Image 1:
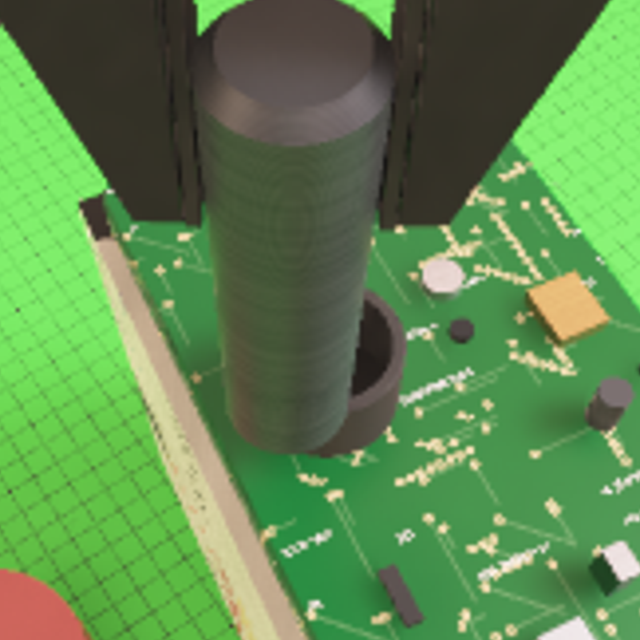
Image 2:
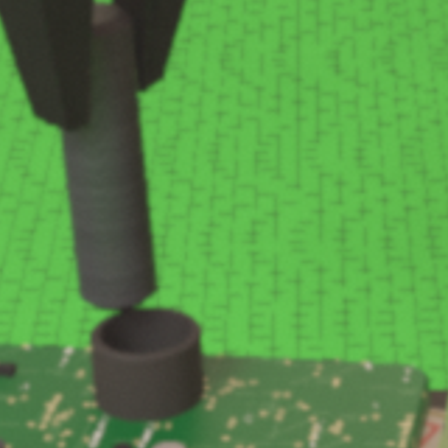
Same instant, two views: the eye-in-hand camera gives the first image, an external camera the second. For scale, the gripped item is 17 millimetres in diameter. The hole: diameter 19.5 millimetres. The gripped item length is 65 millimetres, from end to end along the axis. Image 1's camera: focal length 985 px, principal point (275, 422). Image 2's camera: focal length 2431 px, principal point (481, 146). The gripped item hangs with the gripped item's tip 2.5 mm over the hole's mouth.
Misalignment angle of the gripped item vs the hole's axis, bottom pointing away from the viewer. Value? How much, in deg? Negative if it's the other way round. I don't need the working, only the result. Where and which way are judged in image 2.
1
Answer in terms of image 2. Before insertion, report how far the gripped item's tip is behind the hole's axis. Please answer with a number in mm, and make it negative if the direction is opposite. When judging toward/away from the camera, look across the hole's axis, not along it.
11.9
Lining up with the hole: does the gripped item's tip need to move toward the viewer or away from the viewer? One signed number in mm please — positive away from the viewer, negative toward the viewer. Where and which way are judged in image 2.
-11.9
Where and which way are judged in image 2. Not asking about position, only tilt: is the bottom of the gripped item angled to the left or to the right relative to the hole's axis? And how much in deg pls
right, 2°
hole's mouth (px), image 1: (327, 343)
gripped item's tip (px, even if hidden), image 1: (286, 404)
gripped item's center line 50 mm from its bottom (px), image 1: (291, 171)
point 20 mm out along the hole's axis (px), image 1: (329, 263)
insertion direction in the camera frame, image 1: [0.03, 0.45, 0.89]
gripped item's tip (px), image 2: (119, 296)
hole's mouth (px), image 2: (145, 331)
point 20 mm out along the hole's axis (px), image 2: (140, 246)
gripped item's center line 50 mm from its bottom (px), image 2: (95, 82)
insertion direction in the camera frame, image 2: [0.00, 0.91, 0.41]
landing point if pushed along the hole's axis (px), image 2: (120, 307)
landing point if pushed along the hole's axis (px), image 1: (287, 412)
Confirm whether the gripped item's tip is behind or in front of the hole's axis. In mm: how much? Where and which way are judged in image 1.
in front, 11.5 mm
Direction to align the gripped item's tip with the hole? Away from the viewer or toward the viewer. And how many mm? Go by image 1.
away, 11.5 mm
